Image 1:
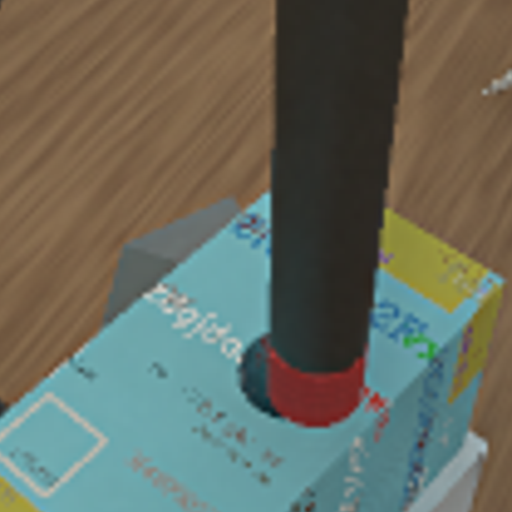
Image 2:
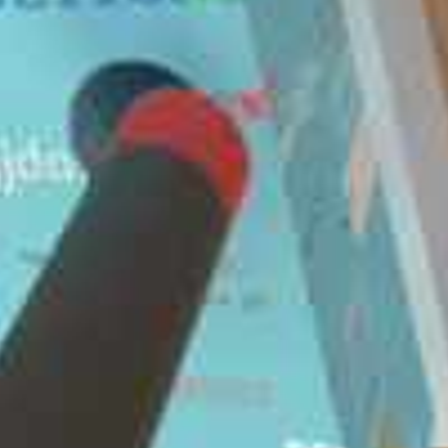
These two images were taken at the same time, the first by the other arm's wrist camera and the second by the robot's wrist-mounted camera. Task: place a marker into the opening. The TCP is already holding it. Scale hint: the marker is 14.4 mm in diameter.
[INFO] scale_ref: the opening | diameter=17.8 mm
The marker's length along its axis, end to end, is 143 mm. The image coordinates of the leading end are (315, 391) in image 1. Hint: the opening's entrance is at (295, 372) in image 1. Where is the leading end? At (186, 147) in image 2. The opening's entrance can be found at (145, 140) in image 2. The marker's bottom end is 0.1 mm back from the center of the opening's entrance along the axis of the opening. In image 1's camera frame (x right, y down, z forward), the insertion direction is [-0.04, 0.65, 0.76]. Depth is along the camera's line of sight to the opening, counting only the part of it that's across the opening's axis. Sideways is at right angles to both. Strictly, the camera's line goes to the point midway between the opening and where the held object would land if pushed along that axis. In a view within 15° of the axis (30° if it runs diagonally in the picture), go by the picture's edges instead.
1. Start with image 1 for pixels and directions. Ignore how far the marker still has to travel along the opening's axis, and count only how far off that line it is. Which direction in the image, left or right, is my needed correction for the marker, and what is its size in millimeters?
Left, 3.2 mm
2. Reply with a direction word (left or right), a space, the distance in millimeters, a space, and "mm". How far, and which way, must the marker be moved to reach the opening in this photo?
left 3.2 mm
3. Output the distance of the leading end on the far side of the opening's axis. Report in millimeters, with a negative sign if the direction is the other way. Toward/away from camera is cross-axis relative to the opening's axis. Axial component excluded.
-3.4
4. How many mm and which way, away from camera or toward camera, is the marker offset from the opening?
3.4 mm toward the camera.
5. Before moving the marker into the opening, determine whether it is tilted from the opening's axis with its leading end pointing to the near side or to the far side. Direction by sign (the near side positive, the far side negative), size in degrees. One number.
0.0
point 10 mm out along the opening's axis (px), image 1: (297, 332)
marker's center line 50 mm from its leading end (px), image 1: (331, 150)
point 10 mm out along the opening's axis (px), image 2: (123, 182)
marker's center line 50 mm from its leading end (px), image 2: (63, 421)
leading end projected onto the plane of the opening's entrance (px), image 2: (186, 147)
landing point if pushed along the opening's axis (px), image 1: (315, 392)
